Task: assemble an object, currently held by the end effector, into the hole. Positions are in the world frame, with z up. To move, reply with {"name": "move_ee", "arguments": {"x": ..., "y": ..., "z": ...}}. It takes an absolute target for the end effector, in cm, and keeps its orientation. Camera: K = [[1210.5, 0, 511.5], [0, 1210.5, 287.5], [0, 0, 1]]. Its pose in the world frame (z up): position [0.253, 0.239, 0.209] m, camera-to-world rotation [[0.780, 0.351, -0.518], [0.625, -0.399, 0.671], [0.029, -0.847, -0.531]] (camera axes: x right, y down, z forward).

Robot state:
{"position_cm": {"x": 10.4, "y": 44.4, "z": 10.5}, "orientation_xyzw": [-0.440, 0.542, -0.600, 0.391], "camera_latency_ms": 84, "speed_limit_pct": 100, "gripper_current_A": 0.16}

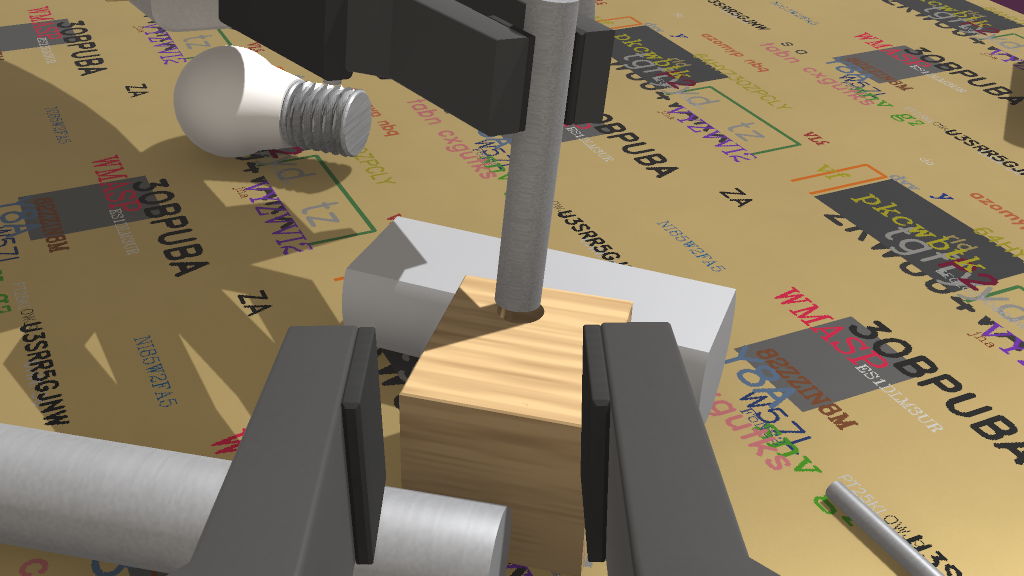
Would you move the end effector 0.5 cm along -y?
{"name": "move_ee", "arguments": {"x": 10.4, "y": 43.9, "z": 10.5}}
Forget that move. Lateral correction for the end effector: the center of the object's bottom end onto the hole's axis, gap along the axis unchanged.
{"name": "move_ee", "arguments": {"x": 10.4, "y": 44.5, "z": 10.5}}
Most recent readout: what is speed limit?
100%
